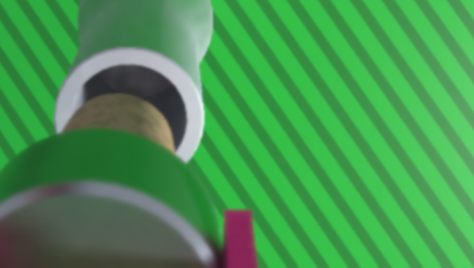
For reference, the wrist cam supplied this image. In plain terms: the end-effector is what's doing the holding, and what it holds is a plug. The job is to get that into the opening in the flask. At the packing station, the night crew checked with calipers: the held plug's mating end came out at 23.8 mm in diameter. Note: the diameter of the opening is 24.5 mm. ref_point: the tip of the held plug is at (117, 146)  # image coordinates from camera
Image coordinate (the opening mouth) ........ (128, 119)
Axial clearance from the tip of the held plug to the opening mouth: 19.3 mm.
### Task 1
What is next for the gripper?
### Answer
Shift the plug 1.3 mm to the right and 3.6 mm further from the camera. Then guide it straight in.

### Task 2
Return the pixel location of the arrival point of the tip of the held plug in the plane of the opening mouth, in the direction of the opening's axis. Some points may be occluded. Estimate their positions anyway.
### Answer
(125, 102)

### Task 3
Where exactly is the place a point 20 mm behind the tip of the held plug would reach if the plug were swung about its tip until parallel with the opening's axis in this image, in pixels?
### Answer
(105, 208)
